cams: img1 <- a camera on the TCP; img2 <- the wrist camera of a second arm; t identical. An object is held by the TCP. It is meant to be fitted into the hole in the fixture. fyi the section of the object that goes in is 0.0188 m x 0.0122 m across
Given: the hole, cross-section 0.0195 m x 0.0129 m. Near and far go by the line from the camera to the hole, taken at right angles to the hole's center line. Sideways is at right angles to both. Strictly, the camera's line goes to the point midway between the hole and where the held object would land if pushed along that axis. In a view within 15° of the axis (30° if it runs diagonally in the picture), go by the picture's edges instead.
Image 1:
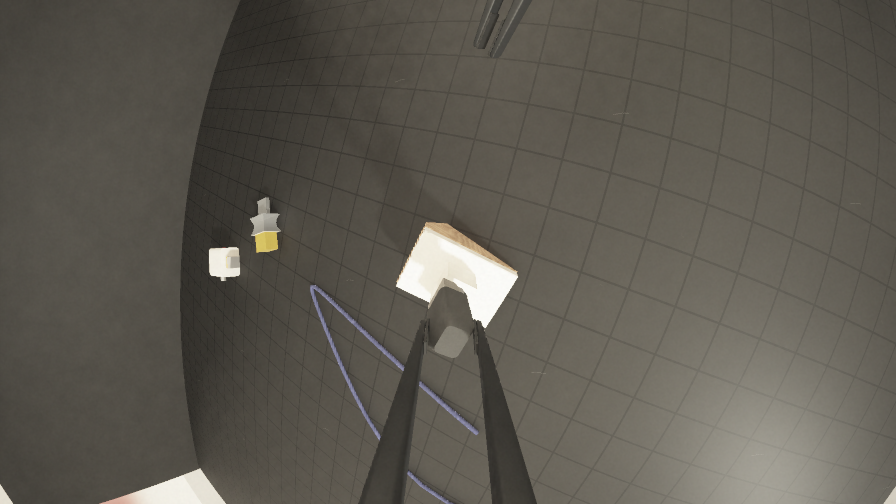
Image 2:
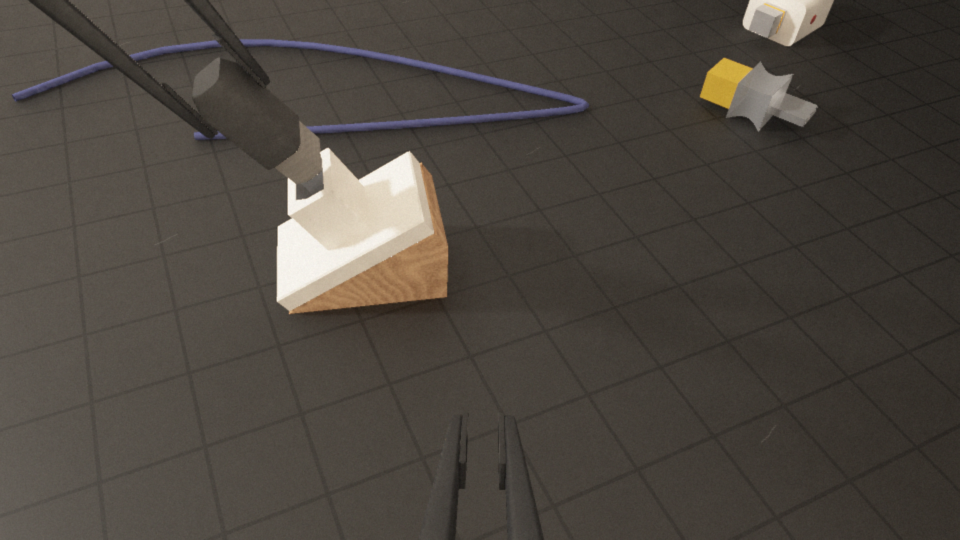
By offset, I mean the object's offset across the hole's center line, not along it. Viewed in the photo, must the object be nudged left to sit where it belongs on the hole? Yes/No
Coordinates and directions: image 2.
Yes
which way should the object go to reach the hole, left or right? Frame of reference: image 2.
left
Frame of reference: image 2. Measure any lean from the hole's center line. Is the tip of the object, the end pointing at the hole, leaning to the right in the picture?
Yes
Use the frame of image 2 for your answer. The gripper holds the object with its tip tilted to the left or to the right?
The tip is tilted to the right.
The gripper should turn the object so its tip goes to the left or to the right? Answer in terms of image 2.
So the tip goes to the left.
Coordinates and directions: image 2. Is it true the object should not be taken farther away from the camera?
No
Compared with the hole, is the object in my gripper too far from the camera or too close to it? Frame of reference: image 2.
It's too close to the camera.
